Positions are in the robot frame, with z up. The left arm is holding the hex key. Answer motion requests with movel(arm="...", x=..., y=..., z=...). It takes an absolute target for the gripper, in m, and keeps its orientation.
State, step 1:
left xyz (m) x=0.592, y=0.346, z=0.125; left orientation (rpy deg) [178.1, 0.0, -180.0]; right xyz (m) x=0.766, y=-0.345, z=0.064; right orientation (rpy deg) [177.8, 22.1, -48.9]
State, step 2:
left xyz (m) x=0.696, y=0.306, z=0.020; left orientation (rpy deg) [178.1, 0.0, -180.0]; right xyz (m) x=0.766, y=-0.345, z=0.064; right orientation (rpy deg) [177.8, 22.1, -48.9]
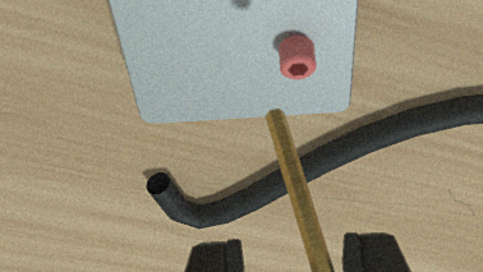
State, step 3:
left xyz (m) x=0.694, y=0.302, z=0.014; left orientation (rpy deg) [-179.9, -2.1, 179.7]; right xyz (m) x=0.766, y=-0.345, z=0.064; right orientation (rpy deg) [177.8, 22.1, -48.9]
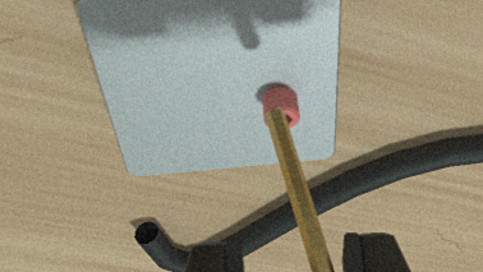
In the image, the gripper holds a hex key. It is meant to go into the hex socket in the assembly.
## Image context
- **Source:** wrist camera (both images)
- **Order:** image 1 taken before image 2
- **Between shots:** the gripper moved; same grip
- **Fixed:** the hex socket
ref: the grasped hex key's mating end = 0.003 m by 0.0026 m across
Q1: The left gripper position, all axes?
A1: x=0.694, y=0.302, z=0.014
